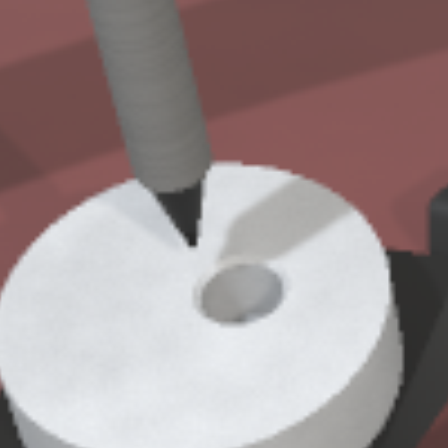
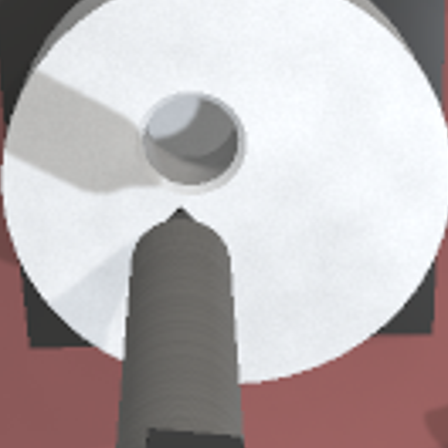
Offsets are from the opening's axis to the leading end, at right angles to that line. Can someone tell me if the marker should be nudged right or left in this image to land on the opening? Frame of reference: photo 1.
It should be nudged right.

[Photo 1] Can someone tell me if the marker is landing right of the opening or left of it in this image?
It's landing left of it.

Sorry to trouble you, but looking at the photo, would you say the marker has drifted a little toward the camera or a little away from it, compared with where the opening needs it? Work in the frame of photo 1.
away

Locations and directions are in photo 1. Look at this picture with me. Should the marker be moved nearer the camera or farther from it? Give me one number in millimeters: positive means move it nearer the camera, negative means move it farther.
+8.1 mm
